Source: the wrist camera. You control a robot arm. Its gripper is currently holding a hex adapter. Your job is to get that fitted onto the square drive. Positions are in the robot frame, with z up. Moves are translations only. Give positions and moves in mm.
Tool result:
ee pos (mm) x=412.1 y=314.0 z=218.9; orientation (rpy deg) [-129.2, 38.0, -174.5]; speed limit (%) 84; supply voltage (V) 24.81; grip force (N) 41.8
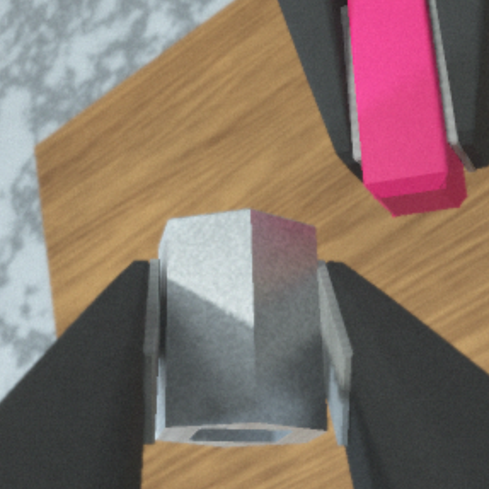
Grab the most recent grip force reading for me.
41.8 N
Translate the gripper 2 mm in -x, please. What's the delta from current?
x=-2.0 y=0.0 z=0.0
